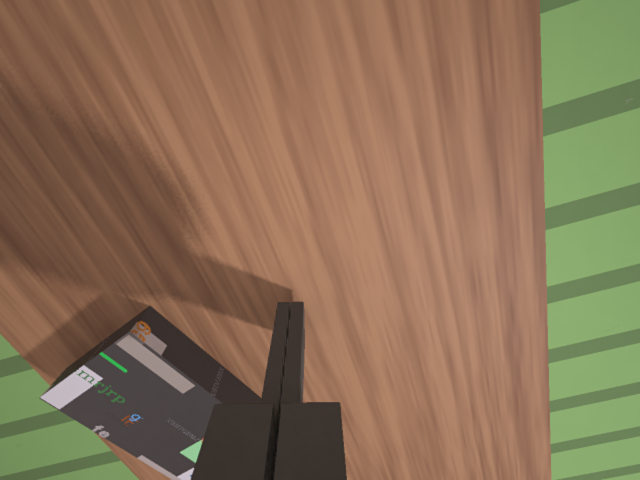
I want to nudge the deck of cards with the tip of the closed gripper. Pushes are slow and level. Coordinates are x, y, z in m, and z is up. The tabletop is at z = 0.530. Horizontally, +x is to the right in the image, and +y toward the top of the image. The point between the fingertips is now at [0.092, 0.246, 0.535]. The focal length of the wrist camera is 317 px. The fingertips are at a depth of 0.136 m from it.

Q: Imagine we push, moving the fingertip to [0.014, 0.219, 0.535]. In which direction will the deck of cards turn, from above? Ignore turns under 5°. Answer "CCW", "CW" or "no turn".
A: CCW
